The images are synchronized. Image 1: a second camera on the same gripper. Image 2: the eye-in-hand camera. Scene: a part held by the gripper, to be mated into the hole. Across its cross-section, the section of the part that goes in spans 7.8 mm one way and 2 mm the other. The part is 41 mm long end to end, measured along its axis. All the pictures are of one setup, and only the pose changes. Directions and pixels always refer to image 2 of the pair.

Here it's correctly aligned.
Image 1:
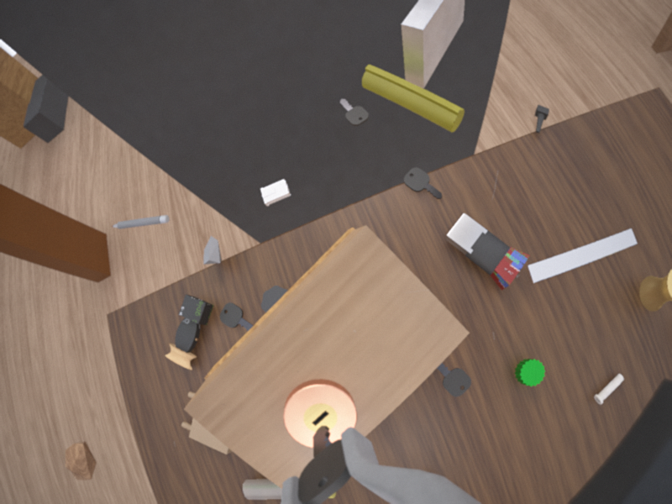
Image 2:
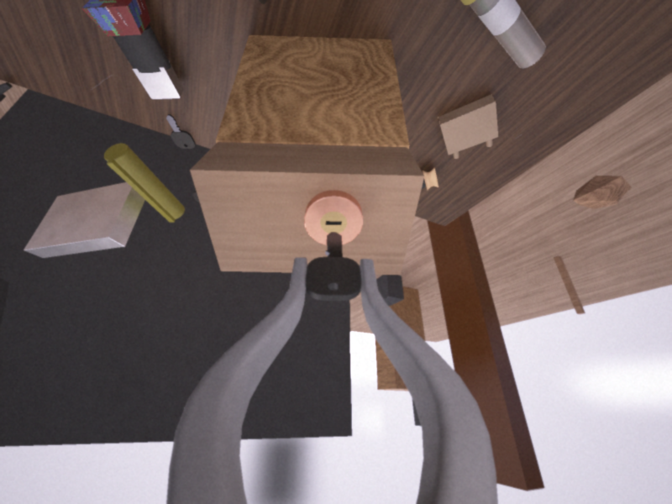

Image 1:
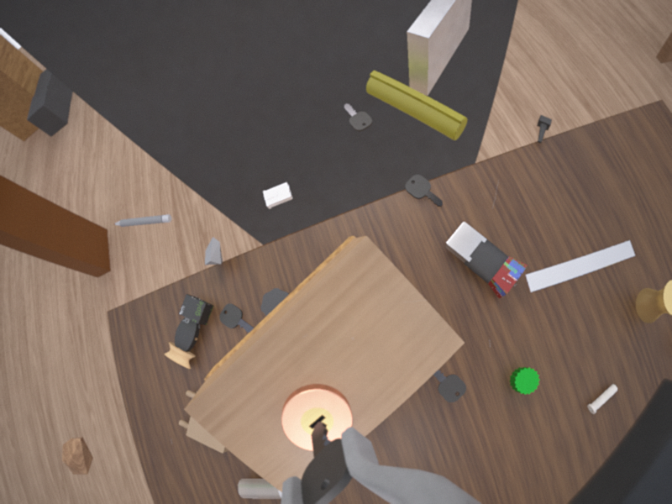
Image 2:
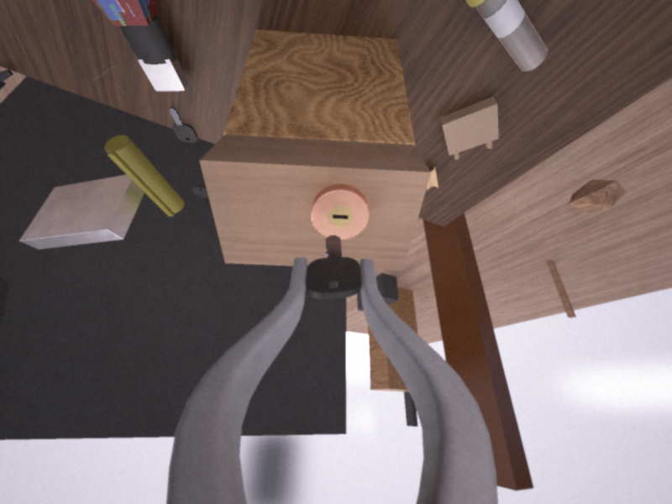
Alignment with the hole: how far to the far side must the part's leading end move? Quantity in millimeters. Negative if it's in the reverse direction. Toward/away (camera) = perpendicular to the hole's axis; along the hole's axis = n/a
-3.3
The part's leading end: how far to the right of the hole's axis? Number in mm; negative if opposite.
-4.0
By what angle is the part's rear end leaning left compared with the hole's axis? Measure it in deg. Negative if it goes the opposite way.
-1
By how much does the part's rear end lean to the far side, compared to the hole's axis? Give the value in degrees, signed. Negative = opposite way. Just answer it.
-4
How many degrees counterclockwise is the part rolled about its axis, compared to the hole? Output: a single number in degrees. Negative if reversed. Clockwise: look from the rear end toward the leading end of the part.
7
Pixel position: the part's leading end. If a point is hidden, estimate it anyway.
[332, 236]

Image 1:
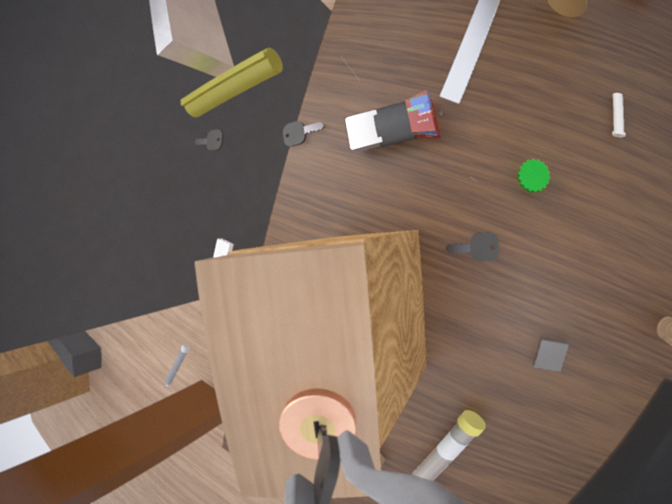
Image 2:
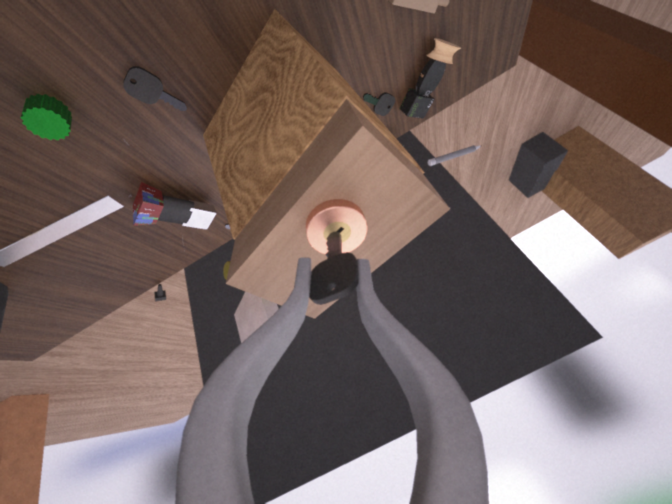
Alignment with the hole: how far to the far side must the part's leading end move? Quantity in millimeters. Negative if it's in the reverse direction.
0.8
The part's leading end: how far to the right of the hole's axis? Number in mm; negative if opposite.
-2.0
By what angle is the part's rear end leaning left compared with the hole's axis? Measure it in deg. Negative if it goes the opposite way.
7
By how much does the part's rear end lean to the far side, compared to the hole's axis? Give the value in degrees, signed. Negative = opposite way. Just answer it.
-4
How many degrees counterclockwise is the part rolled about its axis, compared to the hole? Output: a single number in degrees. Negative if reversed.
-19
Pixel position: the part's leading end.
[333, 233]
